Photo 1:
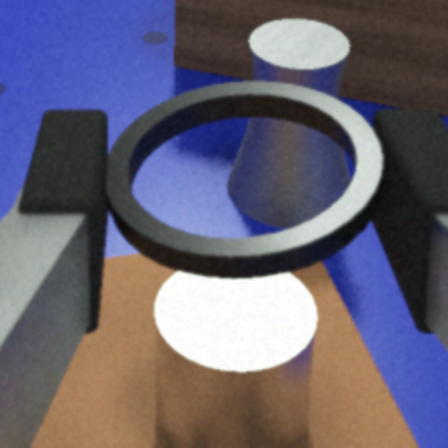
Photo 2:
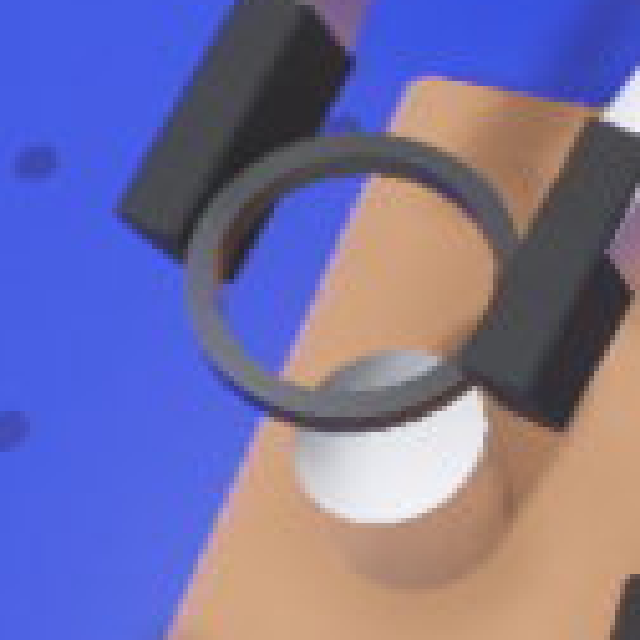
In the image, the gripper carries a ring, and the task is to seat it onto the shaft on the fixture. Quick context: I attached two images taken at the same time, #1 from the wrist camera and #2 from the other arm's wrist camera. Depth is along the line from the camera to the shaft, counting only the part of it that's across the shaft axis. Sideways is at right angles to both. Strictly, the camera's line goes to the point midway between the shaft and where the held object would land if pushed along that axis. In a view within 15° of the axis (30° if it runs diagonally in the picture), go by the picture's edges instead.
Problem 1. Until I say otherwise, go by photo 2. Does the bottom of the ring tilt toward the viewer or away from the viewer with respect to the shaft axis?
Away

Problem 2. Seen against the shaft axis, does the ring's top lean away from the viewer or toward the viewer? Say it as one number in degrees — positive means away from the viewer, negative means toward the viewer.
-4.1
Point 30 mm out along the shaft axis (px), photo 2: (324, 299)
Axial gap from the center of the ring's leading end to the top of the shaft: 25.4 mm
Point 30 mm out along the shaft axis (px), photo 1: (242, 134)
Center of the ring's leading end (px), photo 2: (359, 288)
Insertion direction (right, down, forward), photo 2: [0.04, 0.49, 0.87]
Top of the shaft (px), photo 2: (387, 433)
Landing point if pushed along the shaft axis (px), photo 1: (237, 333)
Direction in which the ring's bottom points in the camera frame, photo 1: [0.12, 0.86, 0.49]

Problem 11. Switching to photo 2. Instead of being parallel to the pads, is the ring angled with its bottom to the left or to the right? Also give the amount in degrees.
Hard to tell from this view: somewhere between 26.0° left and 9.0° right. I'd look again from closer, or from another side.
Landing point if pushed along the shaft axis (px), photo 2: (408, 402)
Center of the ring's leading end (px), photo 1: (243, 184)

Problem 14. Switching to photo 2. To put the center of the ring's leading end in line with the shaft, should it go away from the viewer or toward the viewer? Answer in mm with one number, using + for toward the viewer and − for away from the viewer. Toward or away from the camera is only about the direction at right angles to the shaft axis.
2.7

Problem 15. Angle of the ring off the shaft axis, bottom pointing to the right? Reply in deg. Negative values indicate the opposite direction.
-5.8
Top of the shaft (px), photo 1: (235, 310)

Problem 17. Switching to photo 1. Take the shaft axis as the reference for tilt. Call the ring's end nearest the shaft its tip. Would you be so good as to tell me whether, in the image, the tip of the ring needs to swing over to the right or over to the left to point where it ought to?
It needs to swing 6.5° over to the left.
